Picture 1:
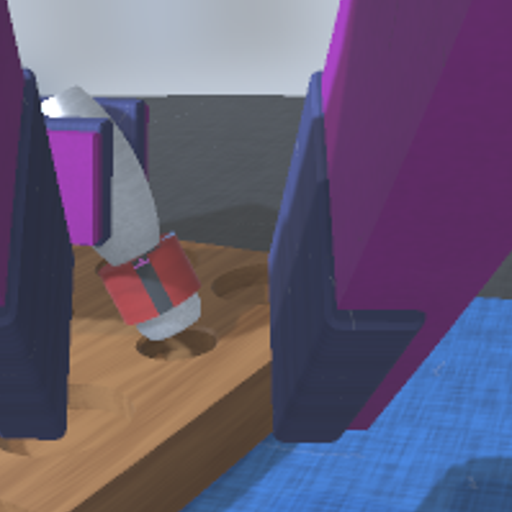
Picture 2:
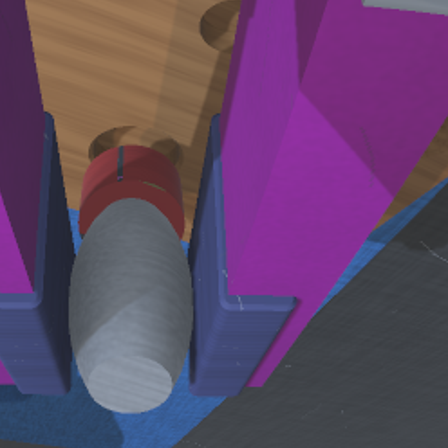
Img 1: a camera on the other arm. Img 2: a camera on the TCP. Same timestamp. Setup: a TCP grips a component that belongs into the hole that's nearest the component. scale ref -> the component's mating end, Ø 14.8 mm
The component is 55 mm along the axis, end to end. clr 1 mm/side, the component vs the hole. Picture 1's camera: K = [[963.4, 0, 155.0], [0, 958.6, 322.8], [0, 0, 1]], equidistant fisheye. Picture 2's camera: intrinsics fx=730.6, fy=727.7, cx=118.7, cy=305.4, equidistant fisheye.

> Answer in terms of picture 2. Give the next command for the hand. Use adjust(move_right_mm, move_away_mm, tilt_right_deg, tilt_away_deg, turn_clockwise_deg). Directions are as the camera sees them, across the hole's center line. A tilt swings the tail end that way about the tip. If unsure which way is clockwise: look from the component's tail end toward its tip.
adjust(0.6, 0.0, -2, 23, 0)
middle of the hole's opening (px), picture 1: [178, 341]
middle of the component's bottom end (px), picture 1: [175, 326]
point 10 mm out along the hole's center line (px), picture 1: [173, 299]
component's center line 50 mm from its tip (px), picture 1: [65, 120]
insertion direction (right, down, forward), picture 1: [0.11, 0.92, 0.39]
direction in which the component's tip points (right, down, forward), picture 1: [0.46, 0.86, 0.22]
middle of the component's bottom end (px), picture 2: [131, 172]
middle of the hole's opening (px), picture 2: [135, 156]
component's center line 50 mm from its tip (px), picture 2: [130, 357]
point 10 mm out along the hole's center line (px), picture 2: [133, 198]
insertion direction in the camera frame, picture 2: [0.06, -0.89, 0.44]
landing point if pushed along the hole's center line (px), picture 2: [133, 156]
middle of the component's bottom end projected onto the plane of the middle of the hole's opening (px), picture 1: [177, 342]

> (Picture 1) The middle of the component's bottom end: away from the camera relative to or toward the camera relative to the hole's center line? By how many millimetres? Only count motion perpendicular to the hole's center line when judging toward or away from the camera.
toward, 0.5 mm
